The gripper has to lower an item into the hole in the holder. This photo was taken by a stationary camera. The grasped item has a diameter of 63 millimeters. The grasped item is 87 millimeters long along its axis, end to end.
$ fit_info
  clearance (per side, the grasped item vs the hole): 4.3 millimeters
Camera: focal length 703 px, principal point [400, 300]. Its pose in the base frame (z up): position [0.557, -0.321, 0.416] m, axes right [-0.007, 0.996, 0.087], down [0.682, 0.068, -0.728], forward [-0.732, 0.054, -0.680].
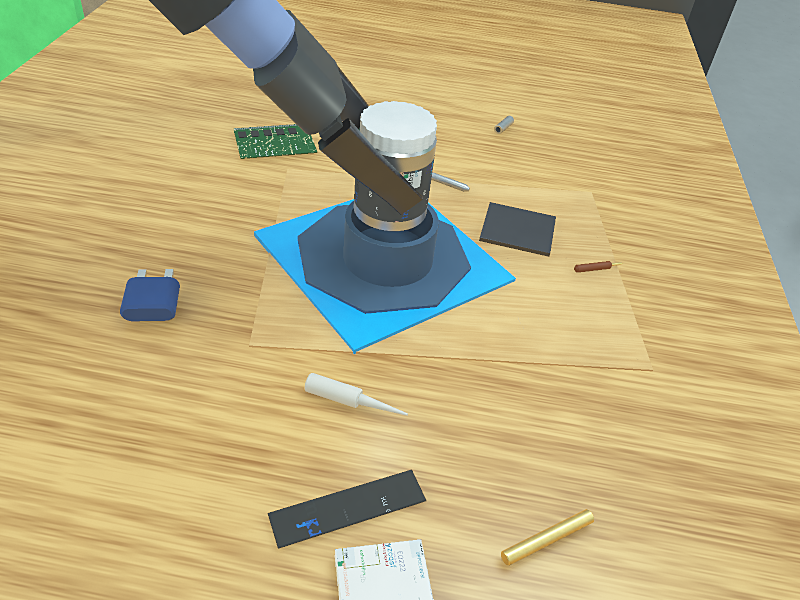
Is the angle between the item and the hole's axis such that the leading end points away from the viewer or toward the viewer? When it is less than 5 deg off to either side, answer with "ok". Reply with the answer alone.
ok

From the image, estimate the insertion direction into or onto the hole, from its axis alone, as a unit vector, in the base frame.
[0.00, 0.00, -1.00]

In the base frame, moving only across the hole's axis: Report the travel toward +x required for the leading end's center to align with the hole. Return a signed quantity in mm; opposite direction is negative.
-0.5
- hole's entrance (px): [392, 217]
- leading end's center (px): [390, 210]
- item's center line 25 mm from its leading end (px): [392, 186]
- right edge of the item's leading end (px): [423, 213]
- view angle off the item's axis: 53.9 deg
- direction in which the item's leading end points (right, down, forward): [-0.09, 0.72, 0.68]
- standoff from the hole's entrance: 7.8 mm
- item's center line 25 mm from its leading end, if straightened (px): [392, 185]
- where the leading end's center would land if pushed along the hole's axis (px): [389, 217]
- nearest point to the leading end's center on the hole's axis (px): [392, 210]
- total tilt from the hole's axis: 0.4 deg
